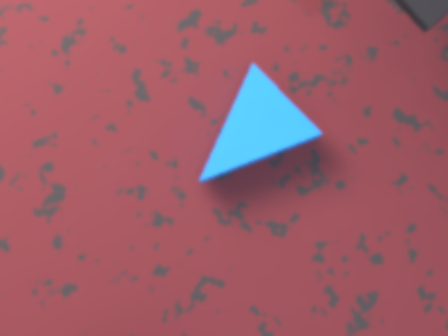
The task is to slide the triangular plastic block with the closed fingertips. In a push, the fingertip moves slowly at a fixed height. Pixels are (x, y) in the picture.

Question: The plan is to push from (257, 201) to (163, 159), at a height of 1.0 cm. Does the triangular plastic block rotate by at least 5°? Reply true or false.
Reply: true
